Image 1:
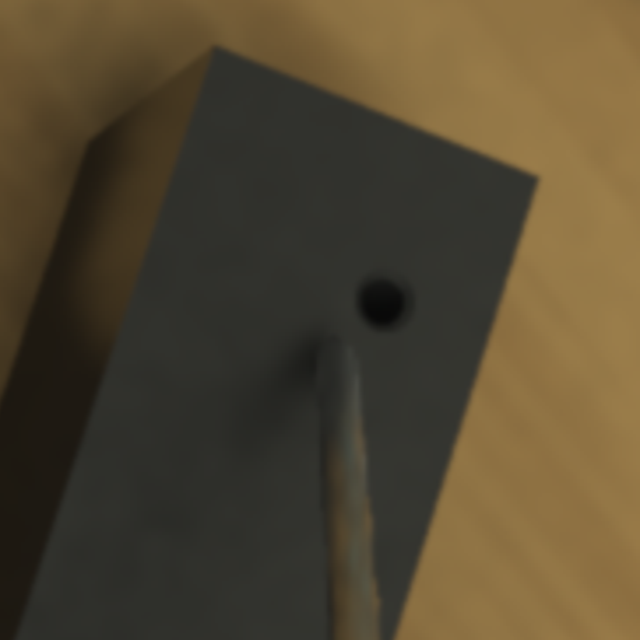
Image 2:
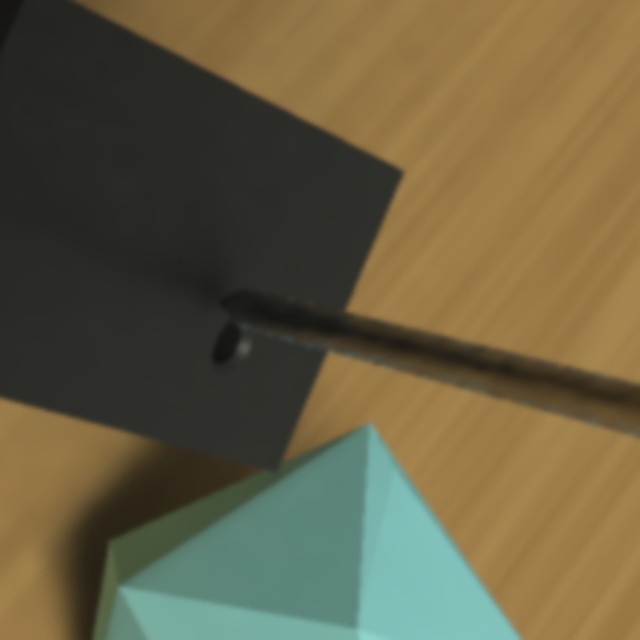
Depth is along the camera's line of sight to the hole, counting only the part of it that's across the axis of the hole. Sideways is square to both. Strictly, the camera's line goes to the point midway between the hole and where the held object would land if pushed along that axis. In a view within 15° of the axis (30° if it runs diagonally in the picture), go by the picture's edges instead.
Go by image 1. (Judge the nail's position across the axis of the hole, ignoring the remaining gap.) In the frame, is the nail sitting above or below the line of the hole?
Below

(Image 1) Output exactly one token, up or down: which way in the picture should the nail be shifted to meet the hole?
up

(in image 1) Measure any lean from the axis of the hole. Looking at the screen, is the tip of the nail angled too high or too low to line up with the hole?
Too high

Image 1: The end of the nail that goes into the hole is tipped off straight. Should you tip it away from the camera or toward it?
toward

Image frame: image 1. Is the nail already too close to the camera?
Yes

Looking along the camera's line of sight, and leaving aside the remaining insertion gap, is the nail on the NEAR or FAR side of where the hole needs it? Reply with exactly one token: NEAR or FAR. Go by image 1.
NEAR

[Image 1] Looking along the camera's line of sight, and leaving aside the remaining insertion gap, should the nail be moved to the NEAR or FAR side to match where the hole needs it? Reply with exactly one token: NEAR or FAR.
FAR
